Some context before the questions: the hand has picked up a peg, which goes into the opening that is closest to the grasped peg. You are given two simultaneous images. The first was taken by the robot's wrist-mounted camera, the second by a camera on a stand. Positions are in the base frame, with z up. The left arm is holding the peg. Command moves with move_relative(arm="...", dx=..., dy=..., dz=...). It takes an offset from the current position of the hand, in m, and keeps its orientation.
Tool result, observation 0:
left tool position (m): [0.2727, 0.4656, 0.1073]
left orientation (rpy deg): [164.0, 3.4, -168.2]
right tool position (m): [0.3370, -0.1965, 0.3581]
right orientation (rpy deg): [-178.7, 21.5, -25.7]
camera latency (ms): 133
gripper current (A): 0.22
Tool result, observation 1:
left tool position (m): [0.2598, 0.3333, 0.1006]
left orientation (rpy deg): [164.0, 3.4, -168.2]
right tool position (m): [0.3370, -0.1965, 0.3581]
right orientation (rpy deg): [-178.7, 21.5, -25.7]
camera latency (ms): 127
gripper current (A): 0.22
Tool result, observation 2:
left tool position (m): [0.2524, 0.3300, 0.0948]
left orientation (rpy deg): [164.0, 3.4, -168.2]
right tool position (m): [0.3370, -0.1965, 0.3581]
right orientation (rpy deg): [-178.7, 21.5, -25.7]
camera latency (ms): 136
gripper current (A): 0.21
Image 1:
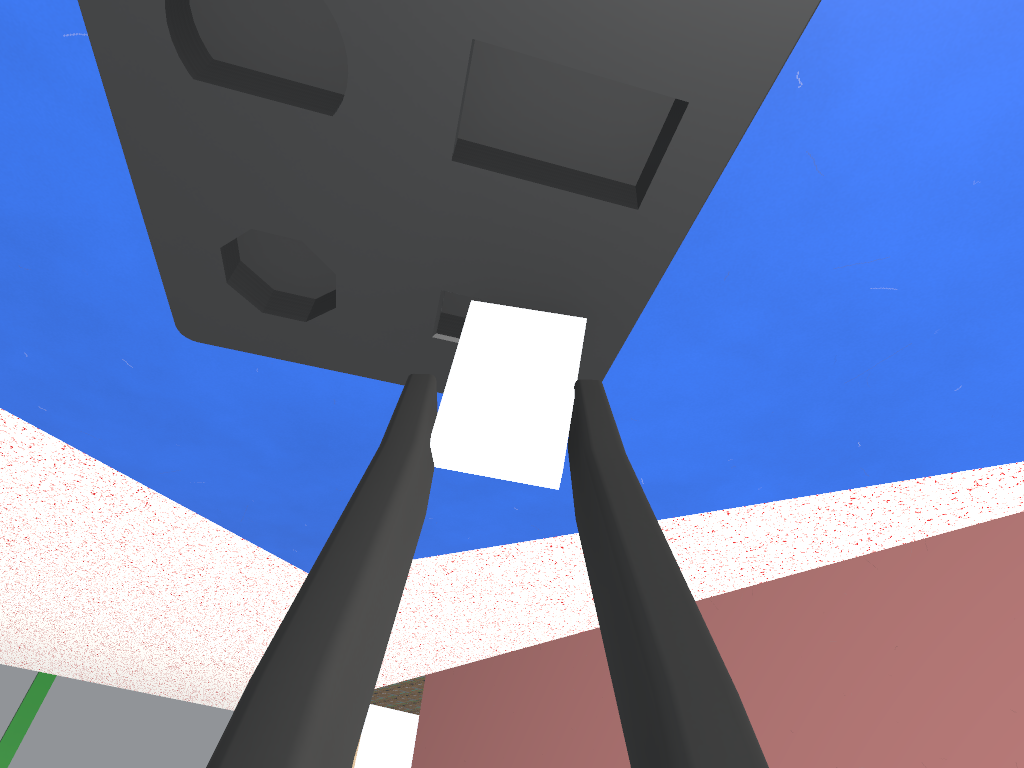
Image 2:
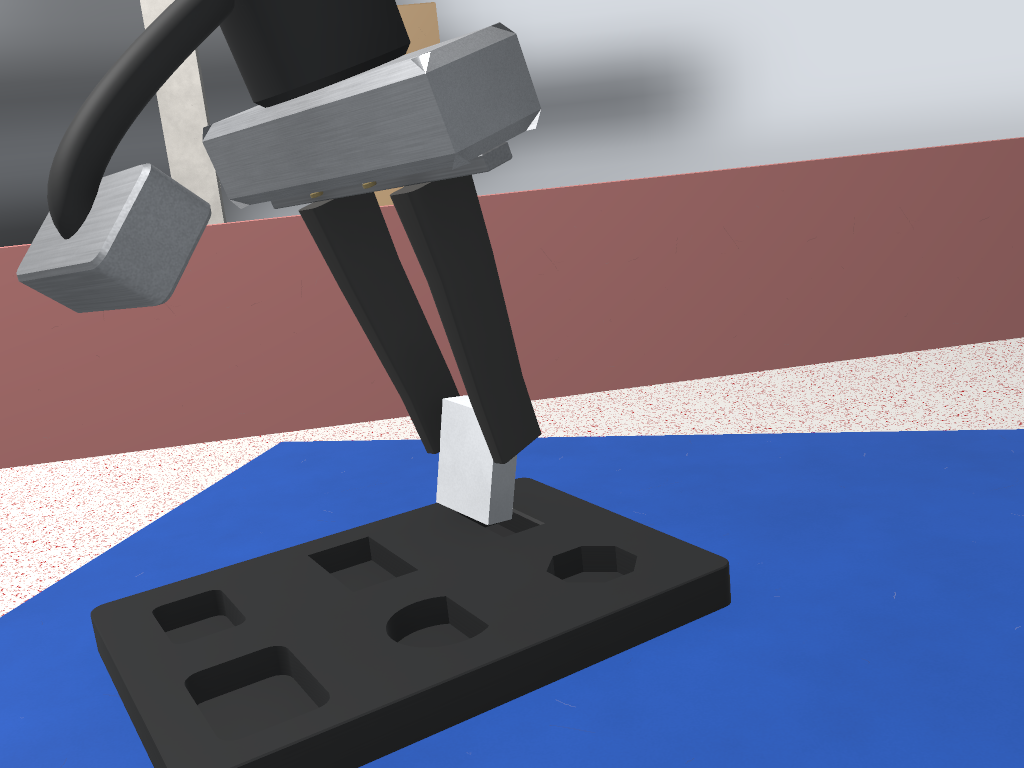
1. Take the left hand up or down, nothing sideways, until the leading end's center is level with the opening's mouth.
move_relative(arm="left", dx=0.0000, dy=0.0000, dz=-0.0039)
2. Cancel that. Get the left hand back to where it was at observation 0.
move_relative(arm="left", dx=0.0203, dy=0.1356, dz=0.0125)
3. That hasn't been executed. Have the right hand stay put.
move_relative(arm="right", dx=0.0000, dy=0.0000, dz=0.0000)
